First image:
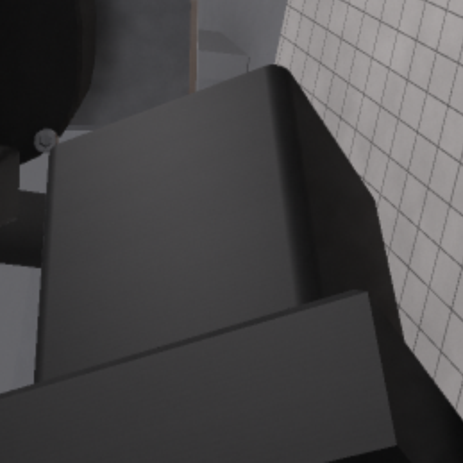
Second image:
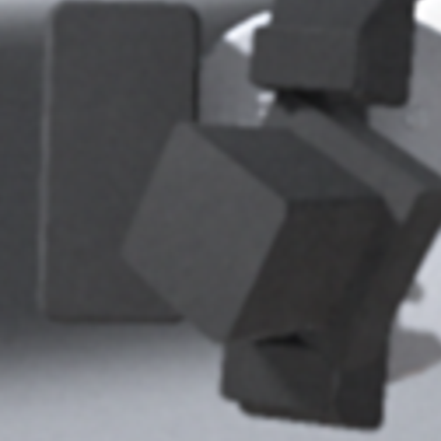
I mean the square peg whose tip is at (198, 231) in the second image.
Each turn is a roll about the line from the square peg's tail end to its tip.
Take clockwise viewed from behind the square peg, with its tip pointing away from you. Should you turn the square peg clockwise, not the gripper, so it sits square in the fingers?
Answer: Yes
